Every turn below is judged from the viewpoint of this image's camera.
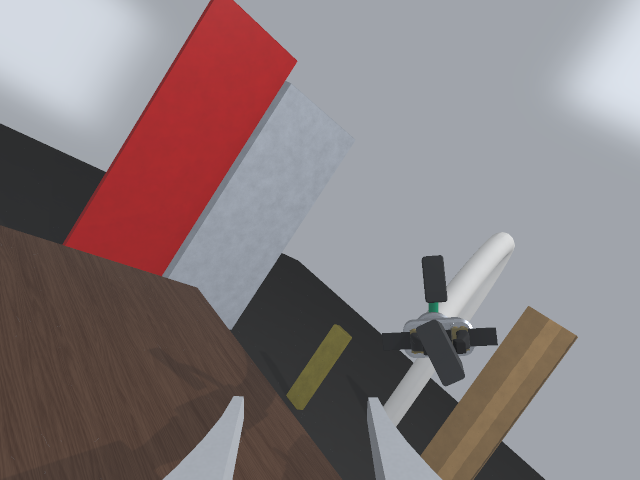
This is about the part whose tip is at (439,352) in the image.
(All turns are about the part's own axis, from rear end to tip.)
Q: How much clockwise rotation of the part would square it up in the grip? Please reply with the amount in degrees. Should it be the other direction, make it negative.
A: 22
